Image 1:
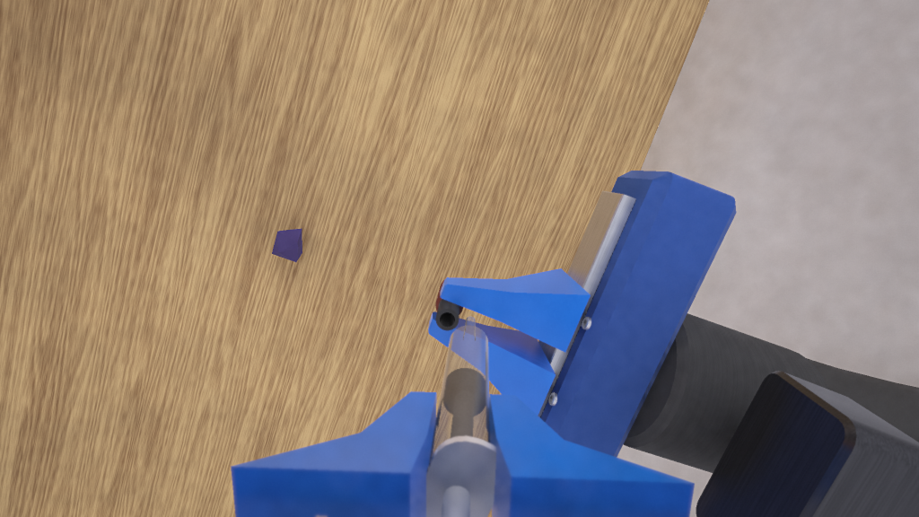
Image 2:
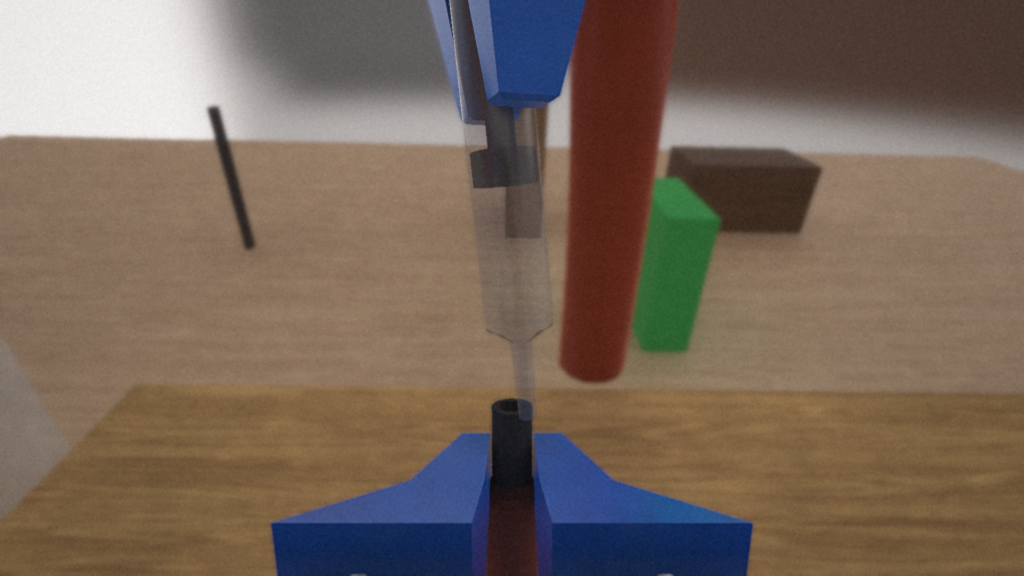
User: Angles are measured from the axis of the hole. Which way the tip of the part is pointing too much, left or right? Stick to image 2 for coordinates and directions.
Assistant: It points too much to the right.

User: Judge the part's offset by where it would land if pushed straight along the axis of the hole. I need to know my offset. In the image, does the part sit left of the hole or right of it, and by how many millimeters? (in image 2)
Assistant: Right of it, 3 mm

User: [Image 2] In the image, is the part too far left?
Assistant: No

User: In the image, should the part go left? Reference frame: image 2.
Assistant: Yes

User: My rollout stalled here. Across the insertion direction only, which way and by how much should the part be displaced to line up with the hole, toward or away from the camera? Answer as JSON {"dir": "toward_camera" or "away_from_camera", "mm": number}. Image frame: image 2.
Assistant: {"dir": "away_from_camera", "mm": 8}

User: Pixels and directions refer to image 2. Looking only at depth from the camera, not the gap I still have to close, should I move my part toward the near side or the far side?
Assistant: Toward the far side.

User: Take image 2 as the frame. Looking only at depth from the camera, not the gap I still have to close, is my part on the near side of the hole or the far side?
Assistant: It's on the near side.
